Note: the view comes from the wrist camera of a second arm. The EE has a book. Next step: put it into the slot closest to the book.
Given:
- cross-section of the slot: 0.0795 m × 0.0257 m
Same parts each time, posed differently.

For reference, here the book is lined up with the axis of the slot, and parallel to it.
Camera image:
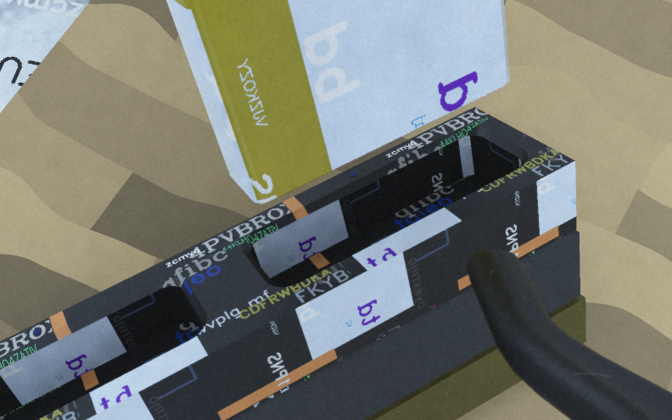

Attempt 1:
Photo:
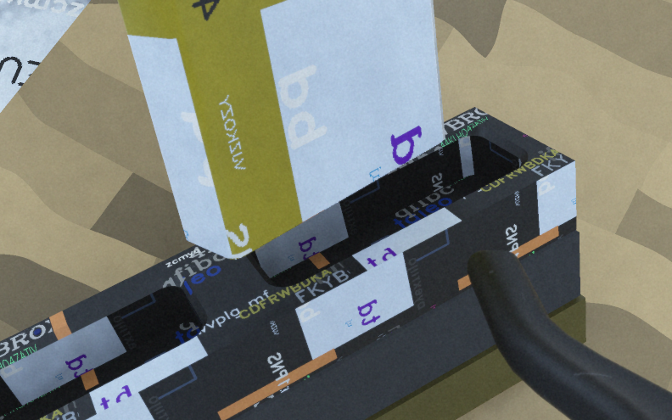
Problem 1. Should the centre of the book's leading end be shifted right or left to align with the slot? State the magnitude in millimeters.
15 mm right

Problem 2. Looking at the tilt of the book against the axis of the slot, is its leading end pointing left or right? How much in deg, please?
4.3° left

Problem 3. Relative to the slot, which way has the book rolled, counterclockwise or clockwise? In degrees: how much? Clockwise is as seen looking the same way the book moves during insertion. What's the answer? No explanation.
17.9° counterclockwise

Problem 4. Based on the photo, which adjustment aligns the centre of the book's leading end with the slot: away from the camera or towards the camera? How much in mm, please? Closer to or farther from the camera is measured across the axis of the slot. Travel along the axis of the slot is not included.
11 mm away

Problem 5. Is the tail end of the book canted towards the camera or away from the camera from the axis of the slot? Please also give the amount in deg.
9.2° away
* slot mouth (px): [384, 200]
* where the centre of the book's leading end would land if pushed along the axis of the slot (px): [336, 236]

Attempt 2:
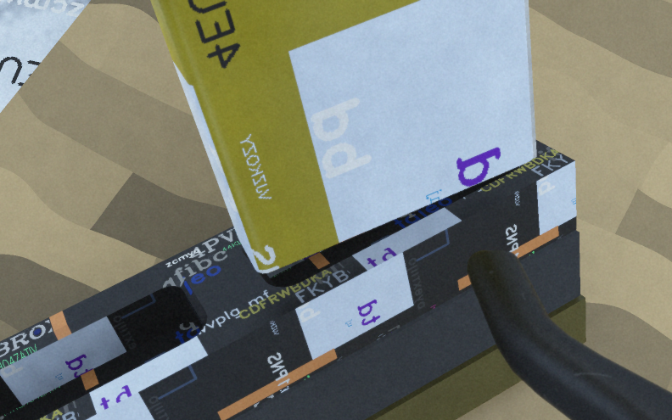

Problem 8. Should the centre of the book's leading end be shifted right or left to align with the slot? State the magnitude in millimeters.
0 mm

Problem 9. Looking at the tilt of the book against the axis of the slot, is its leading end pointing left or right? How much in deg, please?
0.3° left

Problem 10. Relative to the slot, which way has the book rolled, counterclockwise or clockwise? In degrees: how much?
5.9° clockwise

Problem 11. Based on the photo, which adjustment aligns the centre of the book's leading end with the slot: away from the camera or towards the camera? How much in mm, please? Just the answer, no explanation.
17 mm away

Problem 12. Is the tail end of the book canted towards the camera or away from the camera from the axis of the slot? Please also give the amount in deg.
0.6° away
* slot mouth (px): [384, 200]
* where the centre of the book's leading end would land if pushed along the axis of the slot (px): [392, 236]

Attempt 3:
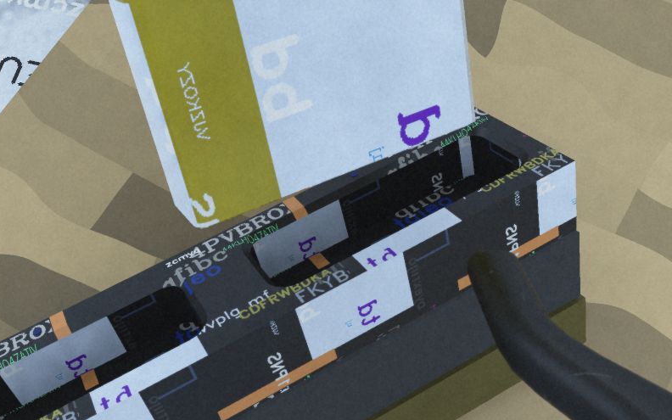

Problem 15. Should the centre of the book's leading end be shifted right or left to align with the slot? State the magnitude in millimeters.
13 mm right

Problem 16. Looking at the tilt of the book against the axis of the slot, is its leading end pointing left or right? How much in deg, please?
2.4° left

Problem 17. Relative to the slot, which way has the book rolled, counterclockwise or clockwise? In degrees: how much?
1.0° counterclockwise

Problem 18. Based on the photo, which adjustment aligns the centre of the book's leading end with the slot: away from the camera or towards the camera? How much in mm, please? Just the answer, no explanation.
15 mm away

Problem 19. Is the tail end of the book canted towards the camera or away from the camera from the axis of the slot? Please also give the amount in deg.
9.5° away
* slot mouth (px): [384, 200]
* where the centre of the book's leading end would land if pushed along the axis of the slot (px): [347, 241]
